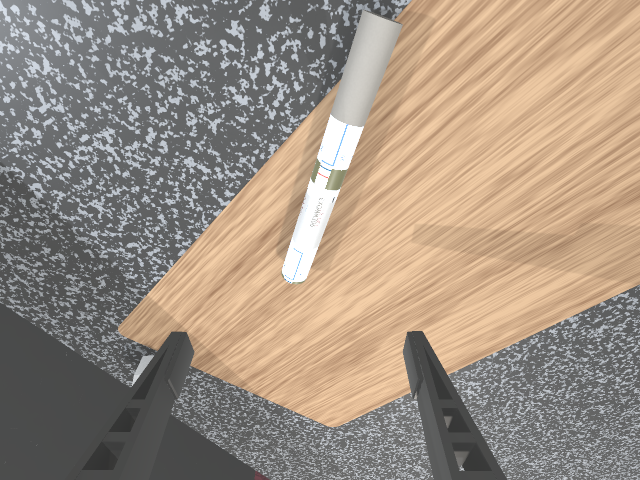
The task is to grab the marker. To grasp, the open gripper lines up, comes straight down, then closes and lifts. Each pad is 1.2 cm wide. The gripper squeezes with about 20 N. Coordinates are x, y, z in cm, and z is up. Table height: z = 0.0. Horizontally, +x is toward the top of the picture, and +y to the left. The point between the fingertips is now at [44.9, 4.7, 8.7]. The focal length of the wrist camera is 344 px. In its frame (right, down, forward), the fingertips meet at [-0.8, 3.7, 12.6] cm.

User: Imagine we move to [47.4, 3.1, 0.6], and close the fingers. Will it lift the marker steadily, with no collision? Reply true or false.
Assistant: true

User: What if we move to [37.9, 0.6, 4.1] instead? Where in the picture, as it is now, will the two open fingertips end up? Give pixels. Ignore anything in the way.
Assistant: [310, 349] and [442, 348]

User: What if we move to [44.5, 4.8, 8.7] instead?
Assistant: [189, 347] and [399, 347]

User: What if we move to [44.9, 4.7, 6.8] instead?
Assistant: [204, 303] and [396, 303]

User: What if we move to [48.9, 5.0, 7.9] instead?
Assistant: [159, 242] and [409, 240]

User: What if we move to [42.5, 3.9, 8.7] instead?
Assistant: [222, 376] and [414, 376]

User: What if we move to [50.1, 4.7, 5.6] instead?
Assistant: [182, 174] and [411, 172]

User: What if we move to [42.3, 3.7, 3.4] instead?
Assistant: [250, 288] and [397, 288]

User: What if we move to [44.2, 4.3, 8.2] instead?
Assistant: [208, 341] and [410, 341]
